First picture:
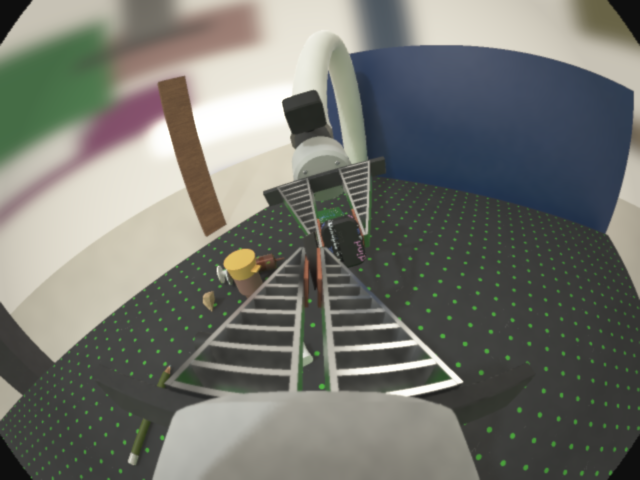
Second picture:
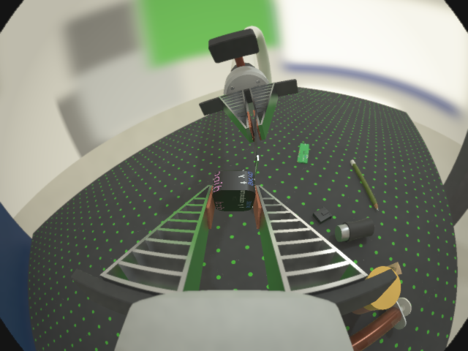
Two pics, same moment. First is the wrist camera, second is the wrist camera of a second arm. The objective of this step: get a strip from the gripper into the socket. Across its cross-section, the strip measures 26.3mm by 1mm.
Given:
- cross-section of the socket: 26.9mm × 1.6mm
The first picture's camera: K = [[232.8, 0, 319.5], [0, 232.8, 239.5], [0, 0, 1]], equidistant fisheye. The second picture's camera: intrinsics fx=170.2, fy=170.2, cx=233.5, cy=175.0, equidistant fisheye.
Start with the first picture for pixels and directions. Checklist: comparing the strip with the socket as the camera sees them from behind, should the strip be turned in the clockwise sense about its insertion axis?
No
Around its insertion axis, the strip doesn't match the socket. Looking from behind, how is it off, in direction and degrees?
Clockwise by 3°
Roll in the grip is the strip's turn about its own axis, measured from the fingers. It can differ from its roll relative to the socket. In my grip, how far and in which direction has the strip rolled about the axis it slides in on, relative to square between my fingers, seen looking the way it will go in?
13° counterclockwise
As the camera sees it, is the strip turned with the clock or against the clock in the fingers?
against
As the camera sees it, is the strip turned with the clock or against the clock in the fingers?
against
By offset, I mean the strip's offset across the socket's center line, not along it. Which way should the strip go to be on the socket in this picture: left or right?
right
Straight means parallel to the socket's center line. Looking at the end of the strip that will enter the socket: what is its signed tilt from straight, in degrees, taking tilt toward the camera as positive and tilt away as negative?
-8°
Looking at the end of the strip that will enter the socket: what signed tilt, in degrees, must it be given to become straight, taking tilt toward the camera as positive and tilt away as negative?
8°
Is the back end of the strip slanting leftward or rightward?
It slants leftward.
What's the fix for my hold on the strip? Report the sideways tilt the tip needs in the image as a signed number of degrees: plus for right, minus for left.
-4°
